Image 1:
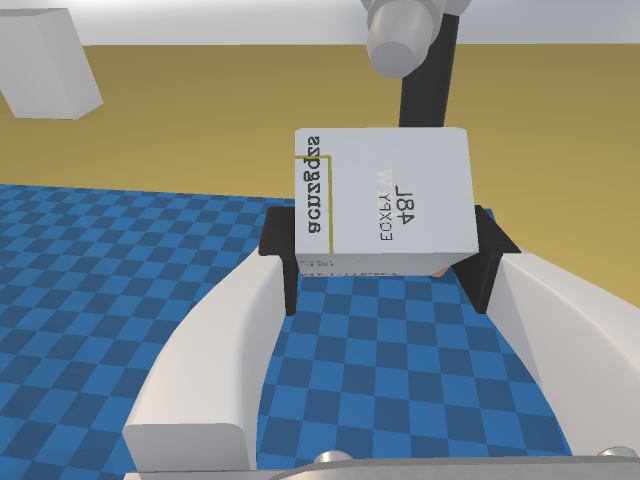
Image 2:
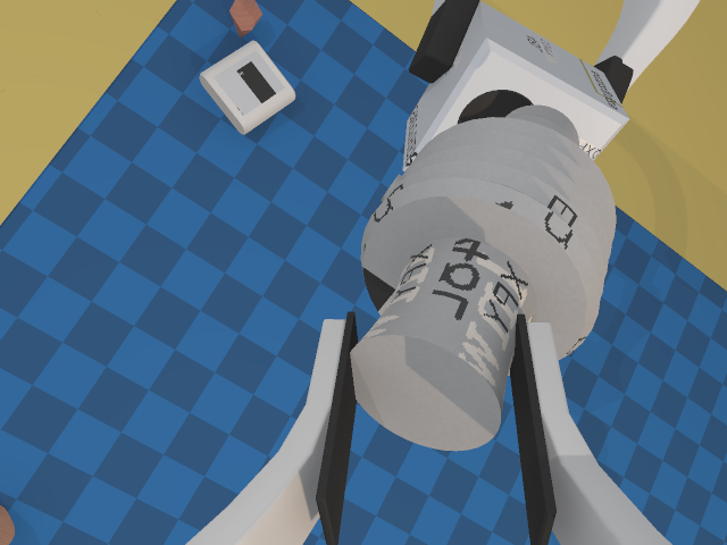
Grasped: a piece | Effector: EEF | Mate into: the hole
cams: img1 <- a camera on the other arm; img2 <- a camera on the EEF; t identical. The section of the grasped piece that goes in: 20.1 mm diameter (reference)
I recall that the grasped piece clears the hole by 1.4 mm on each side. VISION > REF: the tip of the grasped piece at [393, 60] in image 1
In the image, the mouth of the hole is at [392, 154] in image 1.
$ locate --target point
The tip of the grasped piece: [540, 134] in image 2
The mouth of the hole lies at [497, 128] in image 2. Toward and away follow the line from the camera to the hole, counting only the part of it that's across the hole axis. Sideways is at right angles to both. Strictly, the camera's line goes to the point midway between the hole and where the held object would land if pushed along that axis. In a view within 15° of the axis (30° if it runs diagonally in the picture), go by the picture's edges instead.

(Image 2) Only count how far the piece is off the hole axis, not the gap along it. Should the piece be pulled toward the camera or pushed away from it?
pushed

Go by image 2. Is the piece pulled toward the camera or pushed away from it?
pulled

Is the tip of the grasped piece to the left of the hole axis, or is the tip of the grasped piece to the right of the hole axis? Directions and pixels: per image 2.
right

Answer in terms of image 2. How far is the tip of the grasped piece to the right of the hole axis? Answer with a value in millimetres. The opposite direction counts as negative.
11

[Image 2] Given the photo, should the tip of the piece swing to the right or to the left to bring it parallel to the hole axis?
left

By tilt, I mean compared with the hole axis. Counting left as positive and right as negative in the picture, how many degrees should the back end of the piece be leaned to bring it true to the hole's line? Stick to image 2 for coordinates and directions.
-18°
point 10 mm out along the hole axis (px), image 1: [391, 127]
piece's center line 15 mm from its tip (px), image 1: [401, 28]
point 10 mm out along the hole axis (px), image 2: [500, 144]
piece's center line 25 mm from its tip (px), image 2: [517, 183]
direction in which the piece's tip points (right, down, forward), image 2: [0.41, -0.60, 0.69]
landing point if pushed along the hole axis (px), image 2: [528, 92]
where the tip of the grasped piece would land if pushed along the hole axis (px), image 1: [397, 135]

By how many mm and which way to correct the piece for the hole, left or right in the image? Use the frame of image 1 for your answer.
2 mm left

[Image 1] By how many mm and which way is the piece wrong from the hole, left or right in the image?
2 mm right
